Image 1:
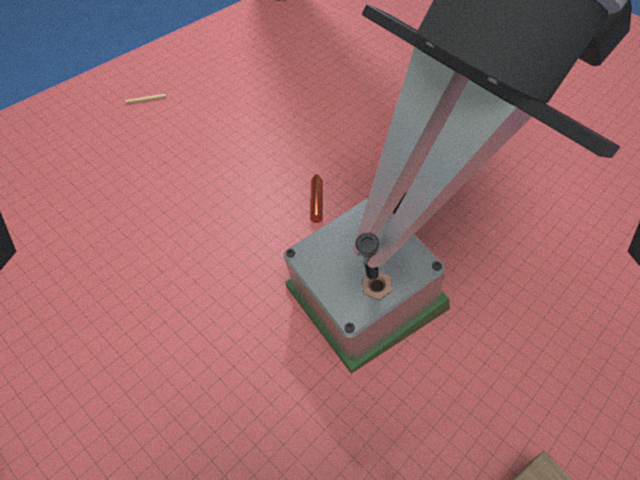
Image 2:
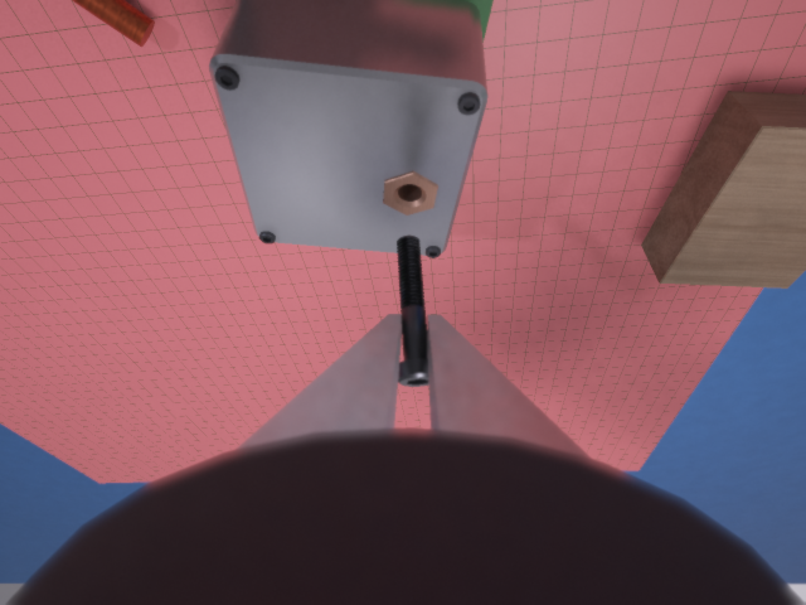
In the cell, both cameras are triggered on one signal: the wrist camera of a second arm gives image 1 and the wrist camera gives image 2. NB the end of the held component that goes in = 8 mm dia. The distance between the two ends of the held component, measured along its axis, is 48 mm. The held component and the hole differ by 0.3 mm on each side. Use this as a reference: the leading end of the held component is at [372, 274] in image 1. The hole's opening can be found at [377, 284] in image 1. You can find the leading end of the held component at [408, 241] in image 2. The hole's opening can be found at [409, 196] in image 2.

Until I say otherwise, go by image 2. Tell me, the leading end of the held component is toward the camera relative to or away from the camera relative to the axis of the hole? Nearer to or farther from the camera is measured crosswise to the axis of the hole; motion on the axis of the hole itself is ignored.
away
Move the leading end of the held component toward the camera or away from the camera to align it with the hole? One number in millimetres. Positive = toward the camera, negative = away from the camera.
3.0
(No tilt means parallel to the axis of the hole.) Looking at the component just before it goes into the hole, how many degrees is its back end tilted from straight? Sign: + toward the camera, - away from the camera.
-7°
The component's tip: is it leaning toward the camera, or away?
toward
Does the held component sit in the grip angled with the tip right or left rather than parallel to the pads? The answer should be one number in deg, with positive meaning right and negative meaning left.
-5
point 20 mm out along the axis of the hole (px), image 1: [376, 269]
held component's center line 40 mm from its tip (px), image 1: [368, 248]
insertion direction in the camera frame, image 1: [0.12, 0.54, 0.84]
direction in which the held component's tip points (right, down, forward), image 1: [0.15, 0.41, 0.90]
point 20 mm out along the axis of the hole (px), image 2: [408, 241]
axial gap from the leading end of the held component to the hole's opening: 17.7 mm
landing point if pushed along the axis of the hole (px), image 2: [409, 202]
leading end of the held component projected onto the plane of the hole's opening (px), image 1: [373, 287]
